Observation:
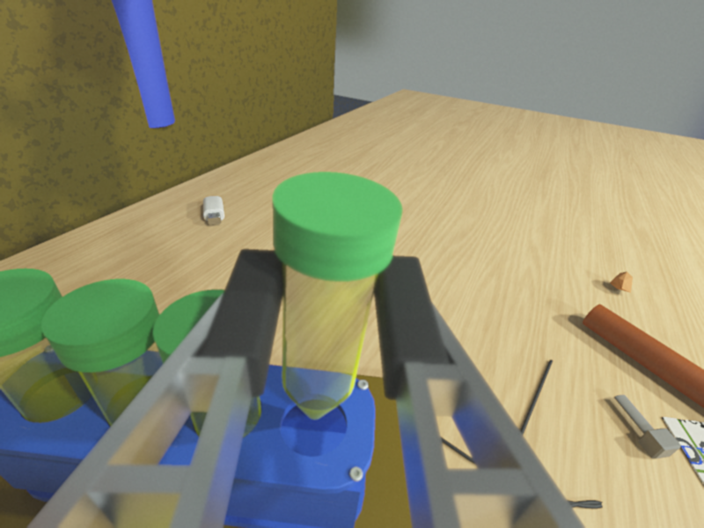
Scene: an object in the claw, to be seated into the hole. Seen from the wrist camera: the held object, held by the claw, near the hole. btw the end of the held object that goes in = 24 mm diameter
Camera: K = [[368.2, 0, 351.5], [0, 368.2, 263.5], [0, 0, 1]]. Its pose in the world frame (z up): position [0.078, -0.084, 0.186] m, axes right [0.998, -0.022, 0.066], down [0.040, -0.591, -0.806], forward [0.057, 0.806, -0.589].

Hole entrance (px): (314, 422)
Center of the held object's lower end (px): (314, 411)
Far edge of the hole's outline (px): (314, 393)
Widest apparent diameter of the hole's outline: 67 px
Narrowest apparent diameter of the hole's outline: 62 px
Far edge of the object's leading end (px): (314, 404)
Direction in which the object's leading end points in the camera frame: [-0.12, 0.78, 0.61]
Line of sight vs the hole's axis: 30 deg
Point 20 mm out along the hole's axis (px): (314, 390)
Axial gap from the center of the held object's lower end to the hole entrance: 5.6 mm
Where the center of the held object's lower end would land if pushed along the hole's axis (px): (314, 420)
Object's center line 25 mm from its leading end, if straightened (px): (315, 368)

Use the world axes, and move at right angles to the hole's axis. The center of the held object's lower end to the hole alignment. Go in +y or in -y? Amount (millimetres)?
1.1 mm -y

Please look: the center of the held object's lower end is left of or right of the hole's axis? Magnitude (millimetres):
0.2 mm right

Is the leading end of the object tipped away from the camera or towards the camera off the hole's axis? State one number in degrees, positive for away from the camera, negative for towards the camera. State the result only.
2

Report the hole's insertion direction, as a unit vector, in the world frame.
[0.00, 0.00, -1.00]

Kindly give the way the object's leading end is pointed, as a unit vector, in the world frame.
[-0.06, 0.03, -1.00]

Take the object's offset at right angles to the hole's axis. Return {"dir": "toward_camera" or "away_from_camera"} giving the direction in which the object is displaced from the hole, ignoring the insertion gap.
{"dir": "away_from_camera"}

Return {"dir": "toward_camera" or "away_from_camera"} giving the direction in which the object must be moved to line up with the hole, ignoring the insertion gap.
{"dir": "toward_camera"}

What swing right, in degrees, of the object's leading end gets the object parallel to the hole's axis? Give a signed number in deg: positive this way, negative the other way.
3

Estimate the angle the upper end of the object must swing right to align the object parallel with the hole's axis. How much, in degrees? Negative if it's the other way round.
-3
